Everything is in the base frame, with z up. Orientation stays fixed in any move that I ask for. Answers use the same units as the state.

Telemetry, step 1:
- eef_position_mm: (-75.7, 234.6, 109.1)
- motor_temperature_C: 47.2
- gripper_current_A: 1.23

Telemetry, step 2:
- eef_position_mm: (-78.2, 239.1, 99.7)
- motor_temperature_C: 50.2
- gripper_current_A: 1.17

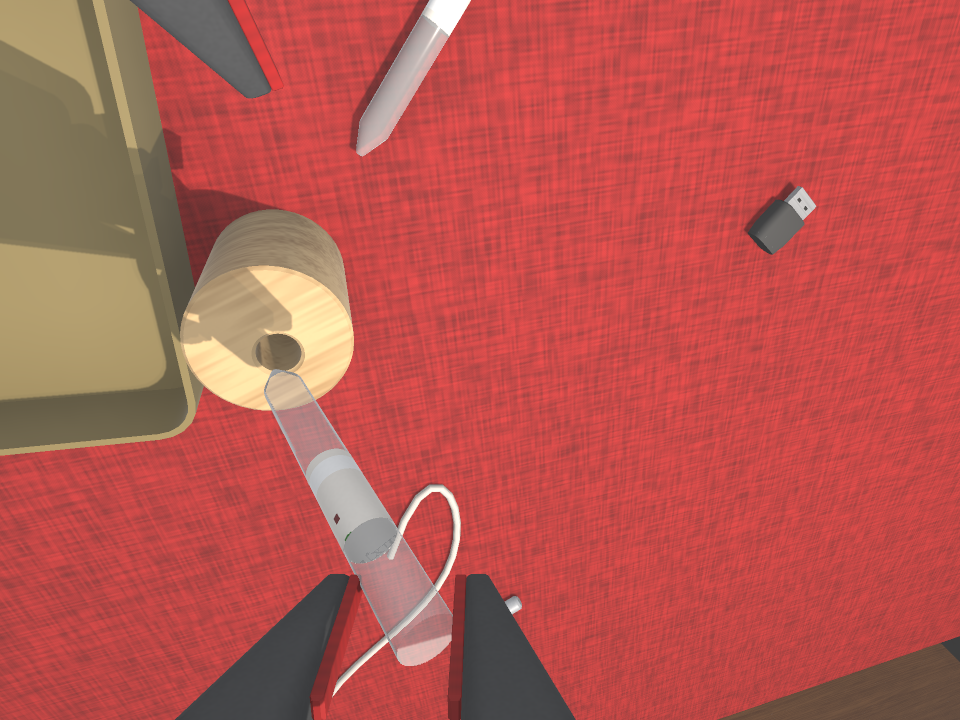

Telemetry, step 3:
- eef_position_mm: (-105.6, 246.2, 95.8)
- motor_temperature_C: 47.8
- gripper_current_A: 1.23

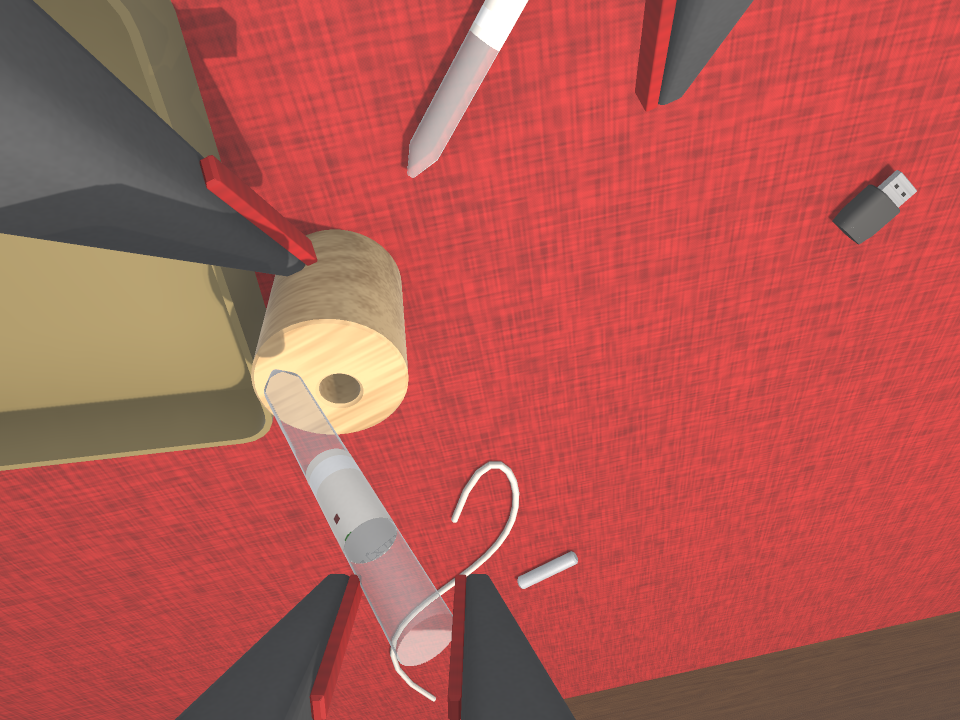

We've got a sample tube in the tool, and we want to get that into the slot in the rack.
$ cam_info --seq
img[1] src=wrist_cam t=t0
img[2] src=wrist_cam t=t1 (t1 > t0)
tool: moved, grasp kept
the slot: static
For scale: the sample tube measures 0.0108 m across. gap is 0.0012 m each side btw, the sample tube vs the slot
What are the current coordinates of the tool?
(-105.6, 246.2, 95.8)
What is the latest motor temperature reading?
47.8 C
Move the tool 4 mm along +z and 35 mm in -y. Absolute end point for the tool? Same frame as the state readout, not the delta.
(-105.6, 211.2, 99.8)
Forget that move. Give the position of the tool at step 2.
(-78.2, 239.1, 99.7)
